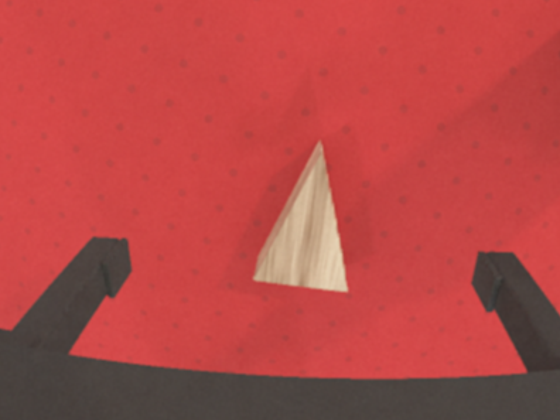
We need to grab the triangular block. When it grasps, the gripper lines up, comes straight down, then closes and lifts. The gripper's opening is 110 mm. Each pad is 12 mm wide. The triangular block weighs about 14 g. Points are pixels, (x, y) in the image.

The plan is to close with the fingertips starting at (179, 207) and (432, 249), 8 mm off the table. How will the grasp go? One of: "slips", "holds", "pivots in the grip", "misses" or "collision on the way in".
holds
